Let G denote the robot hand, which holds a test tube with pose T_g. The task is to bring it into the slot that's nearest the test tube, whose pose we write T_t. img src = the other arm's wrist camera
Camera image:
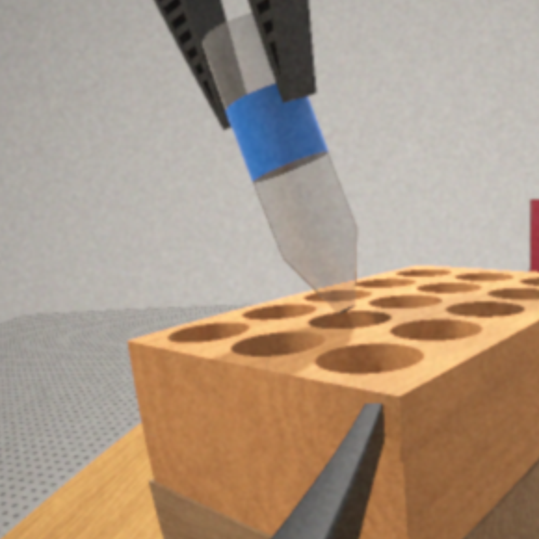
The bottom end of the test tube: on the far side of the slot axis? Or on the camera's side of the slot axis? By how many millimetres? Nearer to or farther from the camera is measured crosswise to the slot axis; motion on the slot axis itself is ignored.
Unclear from this view: somewhere between 6.0 mm to the camera's side and 6.0 mm to the far side. A closer look or another angle would help.
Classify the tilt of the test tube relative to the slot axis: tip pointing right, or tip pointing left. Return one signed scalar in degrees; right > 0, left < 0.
19
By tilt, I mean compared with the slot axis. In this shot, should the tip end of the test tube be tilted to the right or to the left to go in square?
It should be tilted to the left.
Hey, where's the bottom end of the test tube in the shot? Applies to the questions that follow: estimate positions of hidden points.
(346, 309)
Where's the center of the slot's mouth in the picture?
(349, 319)
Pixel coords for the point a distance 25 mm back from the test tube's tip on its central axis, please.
(318, 239)
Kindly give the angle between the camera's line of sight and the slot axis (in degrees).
78
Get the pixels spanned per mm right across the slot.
3.0
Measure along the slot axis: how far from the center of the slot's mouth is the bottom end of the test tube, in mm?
3.5 mm
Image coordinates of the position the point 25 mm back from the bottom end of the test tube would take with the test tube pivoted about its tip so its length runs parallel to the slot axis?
(343, 234)
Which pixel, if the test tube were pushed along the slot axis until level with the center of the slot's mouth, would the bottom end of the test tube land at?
(347, 319)
